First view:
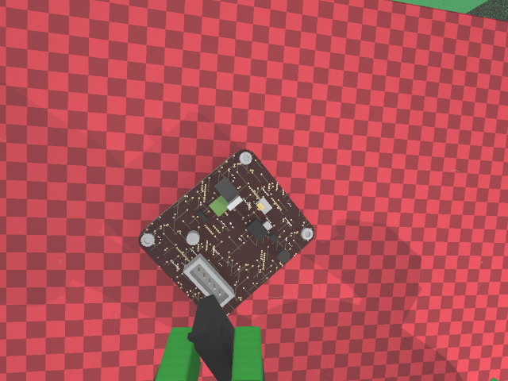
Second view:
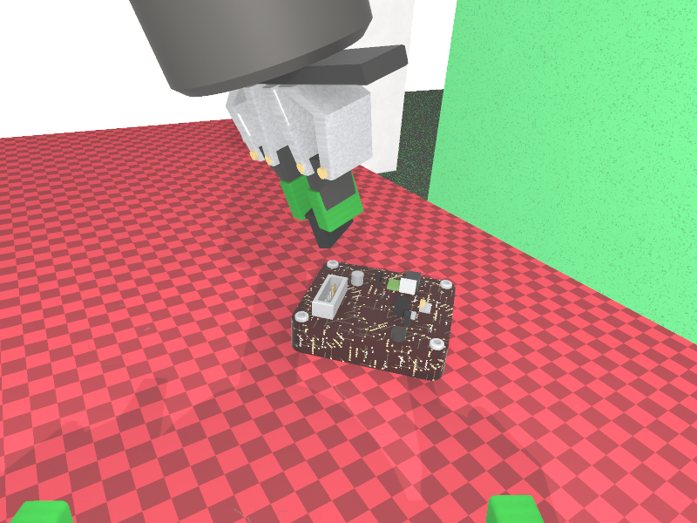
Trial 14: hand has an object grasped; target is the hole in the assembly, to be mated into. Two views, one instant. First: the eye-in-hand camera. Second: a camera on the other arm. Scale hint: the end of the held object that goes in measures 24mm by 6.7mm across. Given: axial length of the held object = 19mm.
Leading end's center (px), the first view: [219, 317]
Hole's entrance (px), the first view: [209, 284]
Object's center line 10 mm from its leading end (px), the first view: [216, 338]
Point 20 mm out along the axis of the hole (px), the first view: [210, 302]
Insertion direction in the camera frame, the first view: [-0.17, -0.08, 0.98]
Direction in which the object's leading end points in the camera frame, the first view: [-0.01, -0.37, 0.93]
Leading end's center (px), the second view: [336, 234]
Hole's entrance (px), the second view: [330, 288]
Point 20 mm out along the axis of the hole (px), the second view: [332, 255]
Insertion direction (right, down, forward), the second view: [-0.05, 0.87, 0.49]
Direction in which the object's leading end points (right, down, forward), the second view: [0.28, 0.81, 0.52]
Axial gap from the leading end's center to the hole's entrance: 33 mm
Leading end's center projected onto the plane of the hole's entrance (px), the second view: [333, 292]
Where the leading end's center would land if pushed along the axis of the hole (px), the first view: [216, 284]

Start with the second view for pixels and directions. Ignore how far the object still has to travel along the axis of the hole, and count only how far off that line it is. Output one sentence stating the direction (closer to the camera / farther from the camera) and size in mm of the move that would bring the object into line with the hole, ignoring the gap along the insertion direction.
Move it 3 mm farther from the camera.

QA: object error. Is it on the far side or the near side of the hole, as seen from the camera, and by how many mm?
Near side, 3 mm

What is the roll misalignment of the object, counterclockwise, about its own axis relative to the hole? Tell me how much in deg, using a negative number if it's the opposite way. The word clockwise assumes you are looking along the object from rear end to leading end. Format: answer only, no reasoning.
-15

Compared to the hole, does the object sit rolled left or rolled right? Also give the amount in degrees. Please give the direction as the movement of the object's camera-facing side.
15° left

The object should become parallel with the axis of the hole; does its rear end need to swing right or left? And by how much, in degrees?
19° right

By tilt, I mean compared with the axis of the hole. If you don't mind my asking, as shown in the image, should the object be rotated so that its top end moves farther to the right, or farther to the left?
Its top end should move 19° farther to the right.

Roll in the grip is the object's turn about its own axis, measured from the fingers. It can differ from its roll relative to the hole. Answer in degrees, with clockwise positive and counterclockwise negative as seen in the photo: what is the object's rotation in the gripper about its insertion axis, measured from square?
-23°

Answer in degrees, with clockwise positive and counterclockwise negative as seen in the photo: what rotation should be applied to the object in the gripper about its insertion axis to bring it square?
+23°

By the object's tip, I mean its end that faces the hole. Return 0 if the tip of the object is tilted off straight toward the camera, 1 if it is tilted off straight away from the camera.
1
